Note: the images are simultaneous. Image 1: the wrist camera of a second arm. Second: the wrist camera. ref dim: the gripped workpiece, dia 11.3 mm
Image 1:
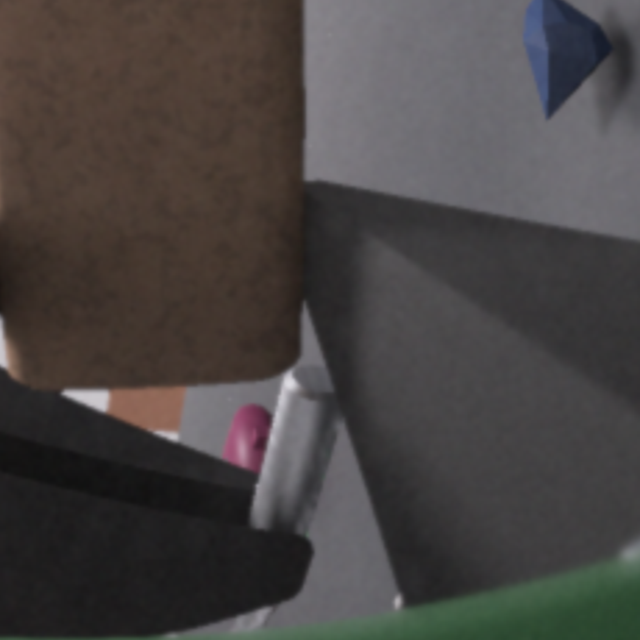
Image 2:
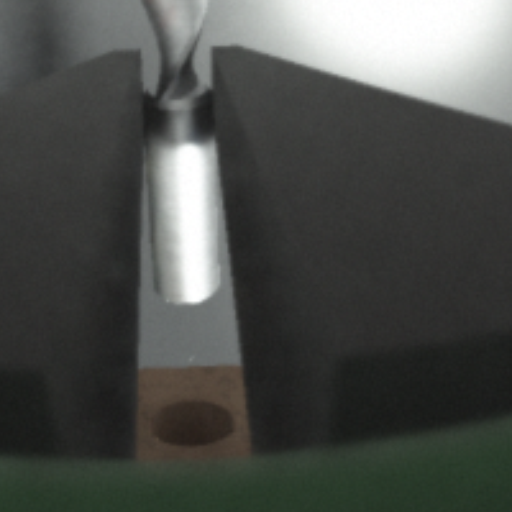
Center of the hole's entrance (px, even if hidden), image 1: (179, 325)
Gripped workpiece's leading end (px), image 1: (318, 378)
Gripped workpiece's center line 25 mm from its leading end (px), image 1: (288, 493)
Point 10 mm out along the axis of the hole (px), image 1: (181, 378)
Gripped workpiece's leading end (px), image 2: (186, 288)
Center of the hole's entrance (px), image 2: (191, 418)
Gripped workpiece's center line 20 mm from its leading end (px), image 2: (181, 190)
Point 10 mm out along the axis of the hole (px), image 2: (189, 365)
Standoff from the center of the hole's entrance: 12 mm
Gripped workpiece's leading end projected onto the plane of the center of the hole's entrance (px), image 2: (188, 346)
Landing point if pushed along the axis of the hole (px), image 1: (321, 315)
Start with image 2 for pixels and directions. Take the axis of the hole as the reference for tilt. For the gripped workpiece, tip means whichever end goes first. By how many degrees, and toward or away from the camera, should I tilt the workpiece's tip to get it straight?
10 degrees, toward the camera.
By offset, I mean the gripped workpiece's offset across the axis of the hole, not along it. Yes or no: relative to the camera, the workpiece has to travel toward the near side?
Yes
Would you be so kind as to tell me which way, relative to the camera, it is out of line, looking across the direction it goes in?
Away from the camera
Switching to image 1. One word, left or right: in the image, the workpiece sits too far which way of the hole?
right
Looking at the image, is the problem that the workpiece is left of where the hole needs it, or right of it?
It's right of it.
